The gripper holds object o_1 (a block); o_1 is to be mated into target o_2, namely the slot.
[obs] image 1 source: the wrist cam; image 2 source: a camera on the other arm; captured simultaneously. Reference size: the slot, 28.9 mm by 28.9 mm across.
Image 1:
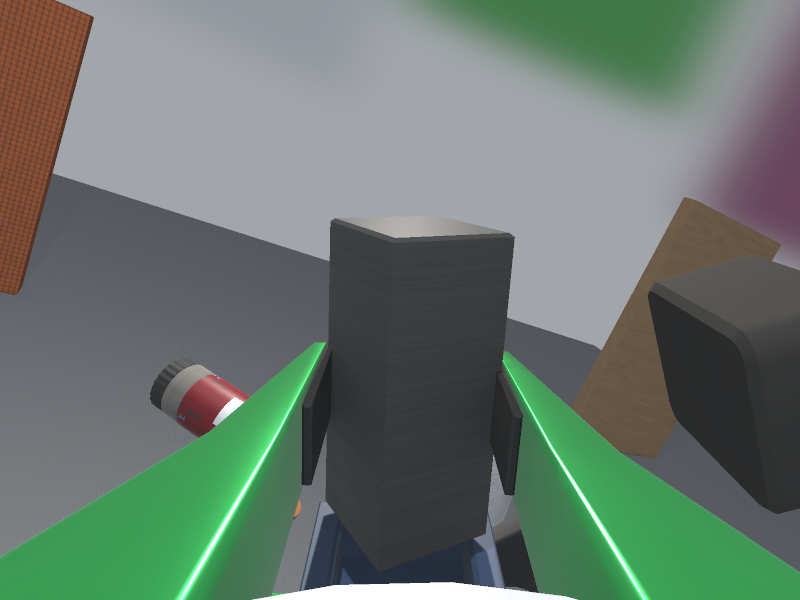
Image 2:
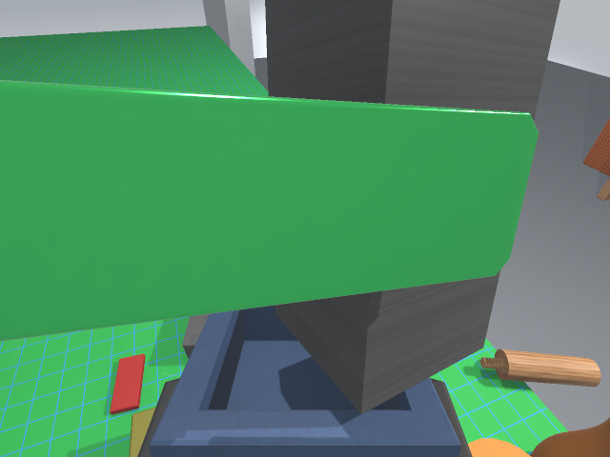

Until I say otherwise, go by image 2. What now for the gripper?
Turn the block 30° clockwise, as seen from its rear end. Shift the block 12.4 mm to the left and 1.8 mm toward the viewer. Then slide it straight in.

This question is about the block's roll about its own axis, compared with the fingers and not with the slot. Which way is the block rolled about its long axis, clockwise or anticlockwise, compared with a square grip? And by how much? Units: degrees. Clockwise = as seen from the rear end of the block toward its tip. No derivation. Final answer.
30° anticlockwise
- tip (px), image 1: (402, 519)
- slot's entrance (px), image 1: (403, 562)
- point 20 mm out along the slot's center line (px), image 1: (408, 477)
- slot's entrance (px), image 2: (305, 340)
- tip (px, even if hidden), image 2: (371, 333)
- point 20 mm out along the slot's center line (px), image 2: (305, 242)
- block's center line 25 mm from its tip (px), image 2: (382, 205)
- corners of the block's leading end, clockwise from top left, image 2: (280, 318), (377, 286), (476, 350), (361, 412)
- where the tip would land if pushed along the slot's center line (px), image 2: (371, 339)
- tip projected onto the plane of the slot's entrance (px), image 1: (402, 524)
